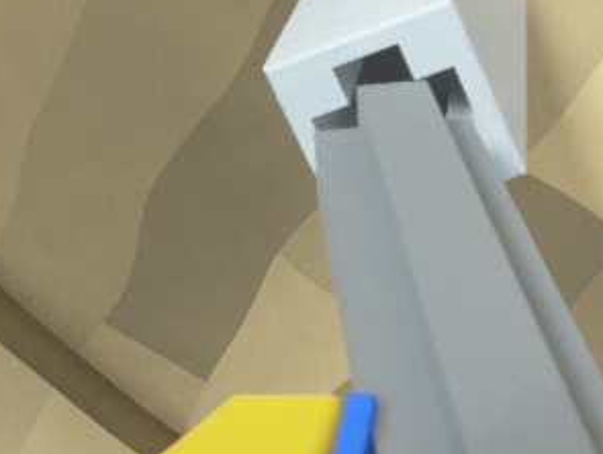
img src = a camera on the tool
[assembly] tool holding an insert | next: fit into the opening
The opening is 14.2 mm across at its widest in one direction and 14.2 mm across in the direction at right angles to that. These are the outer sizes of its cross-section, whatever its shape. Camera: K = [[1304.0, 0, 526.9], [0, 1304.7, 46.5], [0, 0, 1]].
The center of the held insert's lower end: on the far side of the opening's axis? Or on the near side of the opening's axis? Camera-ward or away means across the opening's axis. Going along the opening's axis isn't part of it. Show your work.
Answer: Tip at (393, 155), opening at (396, 123)
Gap along the axis ≈ 5.4 mm
Pushed straight in, it lands at (399, 130)
Its miss has a component of 6.1 px to the far side
Scale that way ≈ 9.99 px/mm
Offset = 6.1 / 9.99 = 0.6 mm
So: far side
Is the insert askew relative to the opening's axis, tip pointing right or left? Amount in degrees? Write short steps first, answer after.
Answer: Tip at (393, 155)
30 mm back along its center line: (452, 330)
If it were straight, that would be at (350, 342)
The difference has a component of 96.8 px right
At about 15.02 px/mm, that's 96.8 / 15.02 = 6.4 mm
Its tail end leans asin(6.4 / 30) = 12° that way, so its tip points left
So: left, 12°
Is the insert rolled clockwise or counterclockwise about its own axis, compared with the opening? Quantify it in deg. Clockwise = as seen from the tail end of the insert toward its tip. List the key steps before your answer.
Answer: Across its tip, its midline runs from (315, 162) to (470, 147)
Matched to the opening, that would run from (322, 188) to (465, 122)
So it's rolled about 21° clockwise
So: clockwise, 21°
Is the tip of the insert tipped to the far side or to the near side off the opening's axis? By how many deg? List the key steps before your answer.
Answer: Tip at (393, 155)
30 mm back along its center line: (452, 330)
If it were straight, that would be at (350, 342)
The difference has a component of 26.8 px to the near side
At about 13.02 px/mm, that's 26.8 / 13.02 = 2.1 mm
Its tail end leans asin(2.1 / 30) = 4° that way, so its tip points to the far side
So: far side, 4°
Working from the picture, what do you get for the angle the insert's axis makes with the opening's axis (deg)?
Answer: 13°
